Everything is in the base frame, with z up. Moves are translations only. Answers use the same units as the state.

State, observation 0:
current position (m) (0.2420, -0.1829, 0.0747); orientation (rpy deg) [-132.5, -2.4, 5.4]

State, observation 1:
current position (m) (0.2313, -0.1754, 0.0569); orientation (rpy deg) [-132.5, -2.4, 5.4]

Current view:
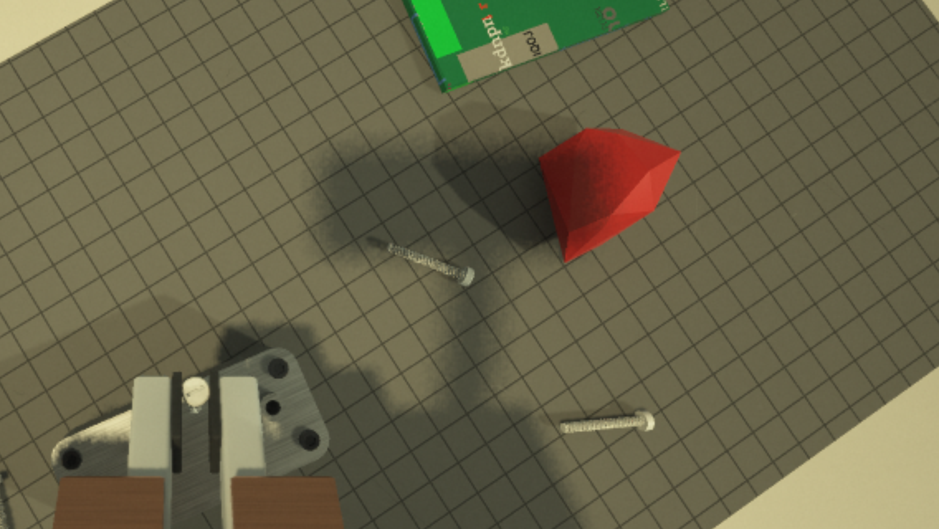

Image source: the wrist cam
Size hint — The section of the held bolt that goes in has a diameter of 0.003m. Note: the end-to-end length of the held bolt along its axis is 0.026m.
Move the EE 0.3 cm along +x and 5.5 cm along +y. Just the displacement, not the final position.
(0.0030, 0.0550, 0.0000)
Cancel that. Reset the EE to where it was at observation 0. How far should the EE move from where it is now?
(0.0107, -0.0075, 0.0178)
